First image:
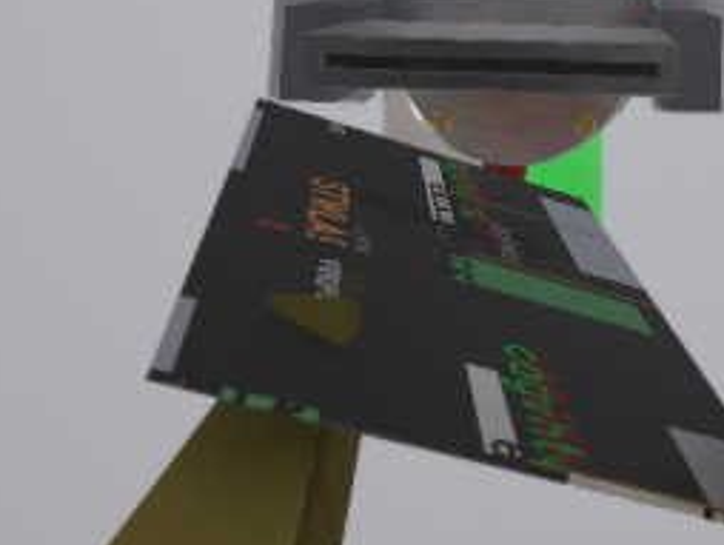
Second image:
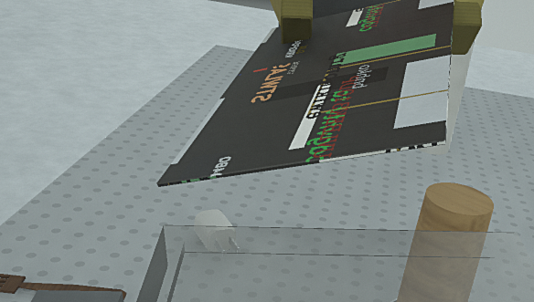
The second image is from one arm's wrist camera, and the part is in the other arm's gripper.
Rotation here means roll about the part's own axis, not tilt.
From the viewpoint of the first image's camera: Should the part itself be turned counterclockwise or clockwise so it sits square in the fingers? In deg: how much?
counterclockwise, 19°
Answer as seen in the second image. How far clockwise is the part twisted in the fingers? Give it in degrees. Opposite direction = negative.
-19
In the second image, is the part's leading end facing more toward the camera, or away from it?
toward
